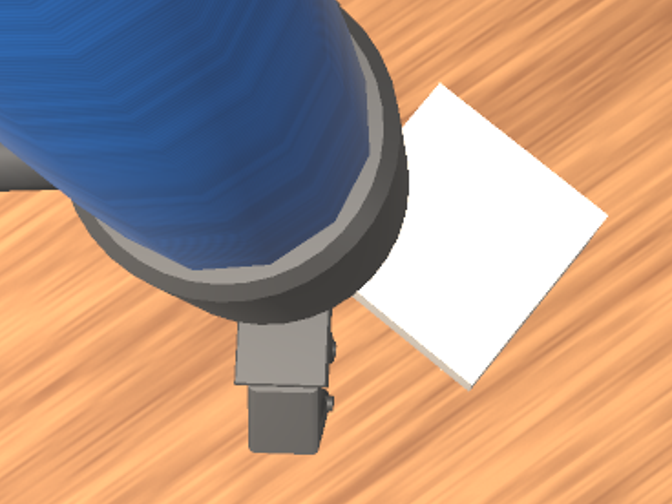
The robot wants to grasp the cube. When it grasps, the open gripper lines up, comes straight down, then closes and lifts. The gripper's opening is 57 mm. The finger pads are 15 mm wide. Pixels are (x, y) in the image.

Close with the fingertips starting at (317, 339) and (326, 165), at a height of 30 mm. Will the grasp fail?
Yes
